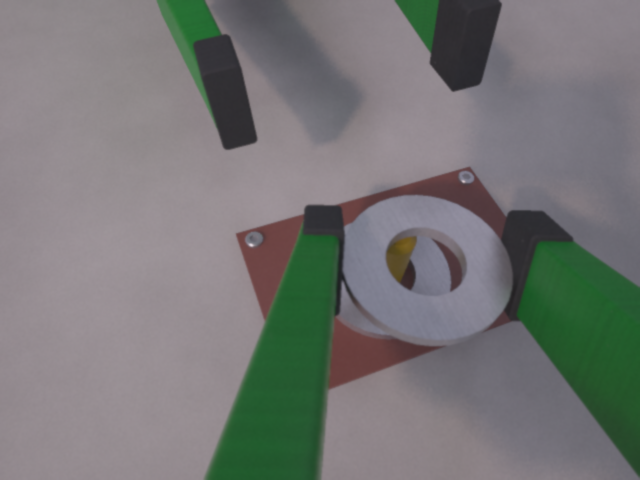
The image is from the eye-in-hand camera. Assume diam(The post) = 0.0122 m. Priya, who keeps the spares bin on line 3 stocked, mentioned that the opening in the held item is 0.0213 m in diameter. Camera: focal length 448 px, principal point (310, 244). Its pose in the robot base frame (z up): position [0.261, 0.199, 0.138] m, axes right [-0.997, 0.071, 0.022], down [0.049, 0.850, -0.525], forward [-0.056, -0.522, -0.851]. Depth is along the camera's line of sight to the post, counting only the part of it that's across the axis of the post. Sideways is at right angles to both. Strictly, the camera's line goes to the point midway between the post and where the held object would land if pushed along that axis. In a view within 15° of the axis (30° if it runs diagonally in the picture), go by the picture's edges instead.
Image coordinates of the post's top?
(397, 233)

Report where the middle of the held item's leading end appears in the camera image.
(422, 268)

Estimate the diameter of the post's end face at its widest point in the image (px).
29 px

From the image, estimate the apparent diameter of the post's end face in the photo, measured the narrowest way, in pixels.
23 px

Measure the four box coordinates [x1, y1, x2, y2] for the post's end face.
[383, 221, 411, 245]

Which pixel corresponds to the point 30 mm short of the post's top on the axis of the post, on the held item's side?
(421, 163)

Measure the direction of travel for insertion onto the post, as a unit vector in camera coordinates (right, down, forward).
[-0.02, 0.52, 0.85]

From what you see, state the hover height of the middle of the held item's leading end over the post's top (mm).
2.8 mm

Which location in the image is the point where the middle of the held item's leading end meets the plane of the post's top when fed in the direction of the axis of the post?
(420, 273)

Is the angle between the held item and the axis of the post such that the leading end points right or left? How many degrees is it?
Right, 2 deg

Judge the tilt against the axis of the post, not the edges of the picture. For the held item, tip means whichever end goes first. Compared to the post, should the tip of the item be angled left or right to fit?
Left.

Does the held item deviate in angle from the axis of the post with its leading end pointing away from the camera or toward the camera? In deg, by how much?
Toward, 2 deg

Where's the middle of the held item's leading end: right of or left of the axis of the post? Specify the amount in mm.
Right, 10.0 mm

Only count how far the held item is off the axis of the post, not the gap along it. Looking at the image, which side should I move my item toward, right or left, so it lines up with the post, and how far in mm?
Left, 10.0 mm

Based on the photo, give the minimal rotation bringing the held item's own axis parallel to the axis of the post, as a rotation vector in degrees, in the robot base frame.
[-3, 0, 0]

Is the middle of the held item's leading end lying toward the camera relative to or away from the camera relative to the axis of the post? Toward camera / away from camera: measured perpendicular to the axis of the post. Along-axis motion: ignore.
Toward

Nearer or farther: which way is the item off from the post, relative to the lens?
Nearer

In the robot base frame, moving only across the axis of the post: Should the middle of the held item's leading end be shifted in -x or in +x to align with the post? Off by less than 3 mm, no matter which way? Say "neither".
+x

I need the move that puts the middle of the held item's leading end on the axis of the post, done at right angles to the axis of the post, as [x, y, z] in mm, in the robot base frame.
[4.0, -13.3, 0.0]
